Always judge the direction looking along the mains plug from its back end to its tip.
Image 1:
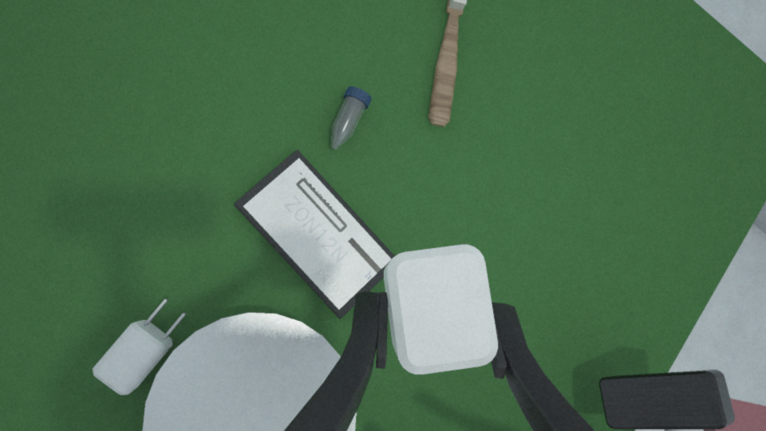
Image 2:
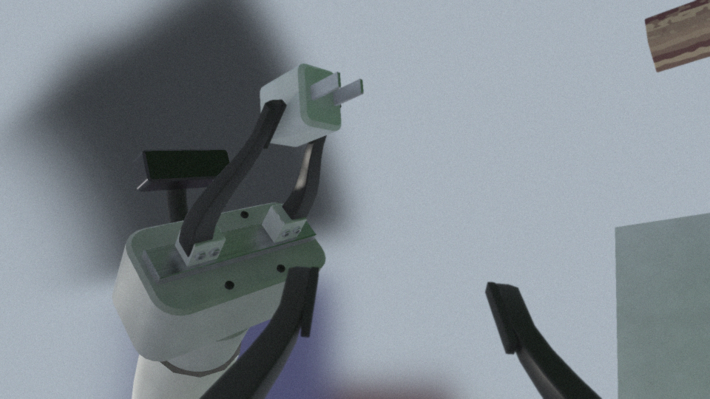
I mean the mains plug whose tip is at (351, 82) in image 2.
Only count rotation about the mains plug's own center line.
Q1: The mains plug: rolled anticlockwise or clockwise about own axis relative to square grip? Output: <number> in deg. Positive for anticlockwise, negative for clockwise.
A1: 12

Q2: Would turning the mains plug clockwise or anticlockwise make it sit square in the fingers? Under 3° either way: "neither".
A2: clockwise
